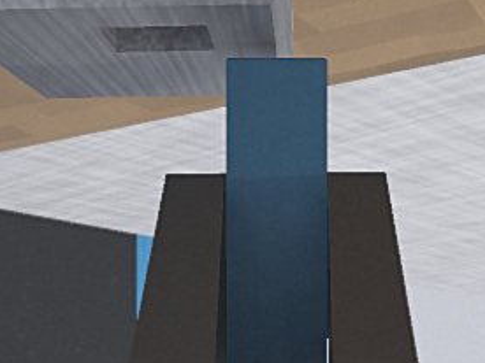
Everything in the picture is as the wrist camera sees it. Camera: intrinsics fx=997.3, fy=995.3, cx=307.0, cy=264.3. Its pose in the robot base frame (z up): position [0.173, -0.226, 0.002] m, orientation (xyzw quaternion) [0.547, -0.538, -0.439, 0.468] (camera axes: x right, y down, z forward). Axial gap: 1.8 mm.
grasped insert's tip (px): [277, 66]
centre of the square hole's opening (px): [159, 39]
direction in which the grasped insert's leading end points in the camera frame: [0.00, -1.00, -0.02]
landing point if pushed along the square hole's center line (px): [277, 48]
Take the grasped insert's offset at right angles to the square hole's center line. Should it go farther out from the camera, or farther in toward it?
Farther in toward the camera, 4 mm.
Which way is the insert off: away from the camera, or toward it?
away
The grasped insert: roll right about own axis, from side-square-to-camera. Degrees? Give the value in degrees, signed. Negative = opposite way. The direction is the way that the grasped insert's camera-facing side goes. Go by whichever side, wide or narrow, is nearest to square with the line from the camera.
-1
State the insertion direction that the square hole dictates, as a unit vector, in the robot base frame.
[0.16, 0.01, -0.99]
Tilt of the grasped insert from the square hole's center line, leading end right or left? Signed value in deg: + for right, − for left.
1
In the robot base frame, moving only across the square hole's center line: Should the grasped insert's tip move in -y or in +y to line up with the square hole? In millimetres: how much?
11 mm +y
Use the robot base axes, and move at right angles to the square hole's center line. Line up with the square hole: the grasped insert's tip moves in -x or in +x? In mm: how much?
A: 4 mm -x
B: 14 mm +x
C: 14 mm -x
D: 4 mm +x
D
